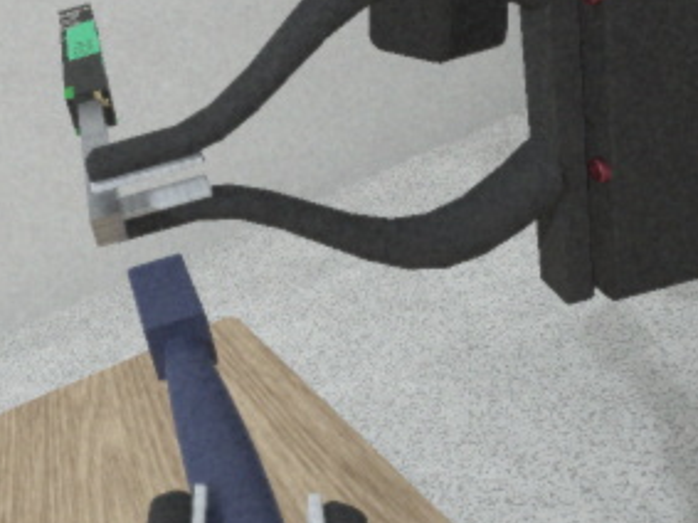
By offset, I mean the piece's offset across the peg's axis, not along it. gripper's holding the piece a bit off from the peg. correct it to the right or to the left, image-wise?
to the left

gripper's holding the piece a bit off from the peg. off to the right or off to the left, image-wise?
to the right

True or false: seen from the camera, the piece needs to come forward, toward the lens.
True

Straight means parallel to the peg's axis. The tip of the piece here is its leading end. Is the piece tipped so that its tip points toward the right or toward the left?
Its tip points toward the left.

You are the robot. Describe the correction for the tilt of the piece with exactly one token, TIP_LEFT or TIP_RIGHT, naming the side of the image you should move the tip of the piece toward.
TIP_RIGHT
